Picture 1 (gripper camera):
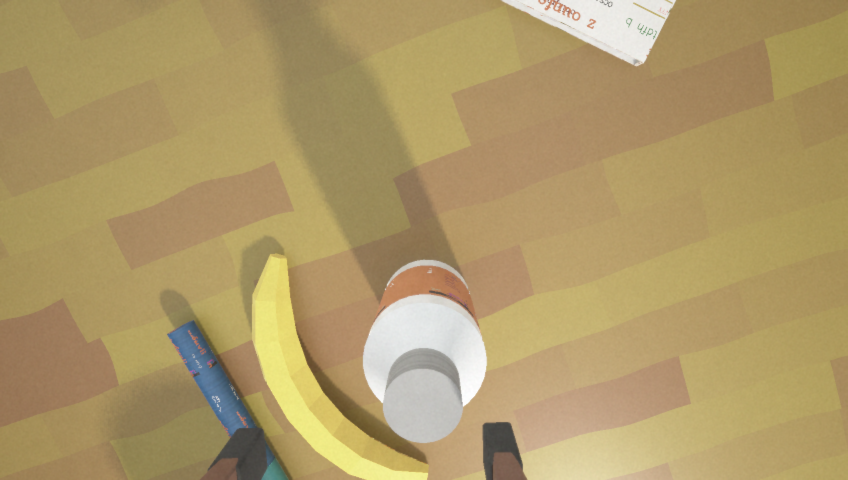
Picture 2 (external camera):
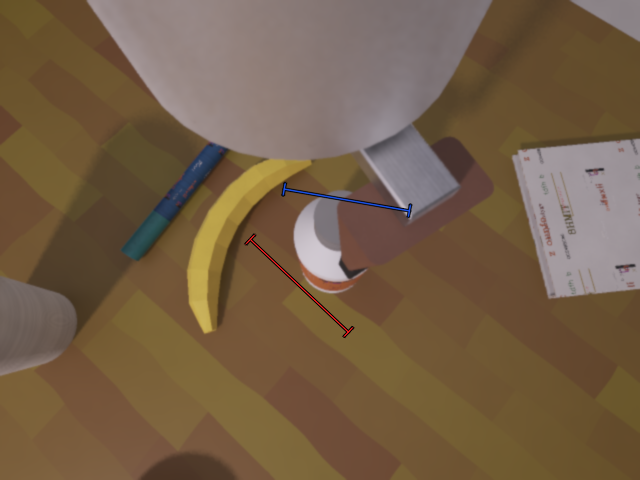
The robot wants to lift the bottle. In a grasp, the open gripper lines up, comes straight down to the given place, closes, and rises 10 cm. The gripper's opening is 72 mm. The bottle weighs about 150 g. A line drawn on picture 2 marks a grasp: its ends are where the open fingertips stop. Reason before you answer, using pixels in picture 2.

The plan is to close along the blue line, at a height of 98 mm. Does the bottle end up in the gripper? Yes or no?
Open fingertips: (284, 189) and (409, 210)
Way in: clear.
The fingers overlap it by 21 mm from their tips.
They meet a corner or a slope.
That's too steep for friction to hold.
Answer: No
